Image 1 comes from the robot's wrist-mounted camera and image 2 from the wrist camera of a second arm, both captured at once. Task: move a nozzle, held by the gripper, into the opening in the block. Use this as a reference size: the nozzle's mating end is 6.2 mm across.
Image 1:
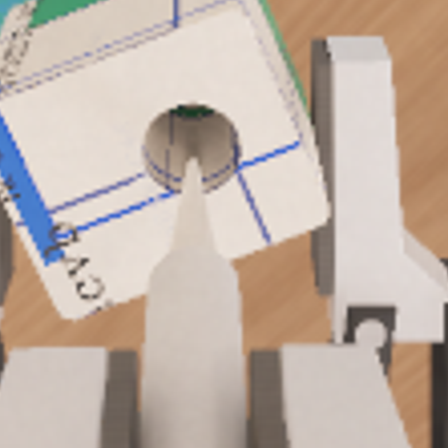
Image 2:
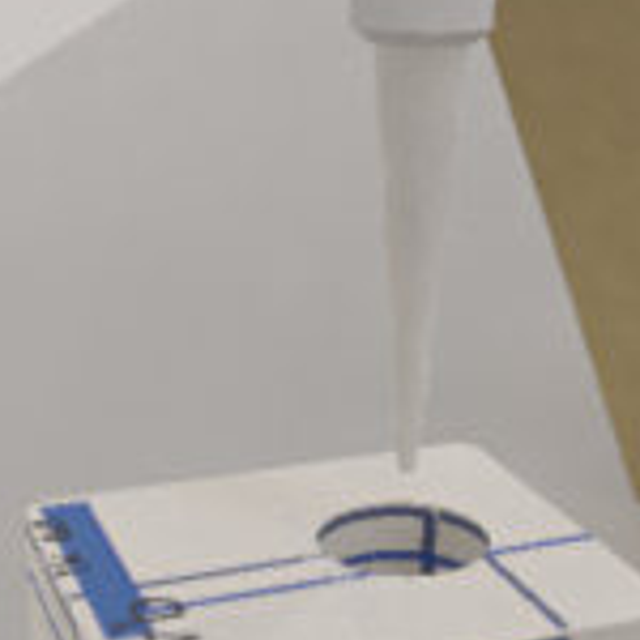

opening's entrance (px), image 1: (191, 150)
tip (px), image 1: (192, 163)
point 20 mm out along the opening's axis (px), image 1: (191, 221)
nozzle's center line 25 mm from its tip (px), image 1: (193, 259)
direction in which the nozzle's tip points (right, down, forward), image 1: [-0.04, -0.28, 0.96]
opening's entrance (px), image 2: (403, 537)
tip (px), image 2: (407, 470)
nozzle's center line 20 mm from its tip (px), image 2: (415, 193)
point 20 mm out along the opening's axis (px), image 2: (410, 268)
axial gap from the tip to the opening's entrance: 5.0 mm
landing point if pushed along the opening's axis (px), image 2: (405, 534)
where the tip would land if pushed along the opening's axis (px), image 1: (192, 147)

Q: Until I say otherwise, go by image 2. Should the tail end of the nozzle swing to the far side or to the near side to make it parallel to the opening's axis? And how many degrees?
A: 0°
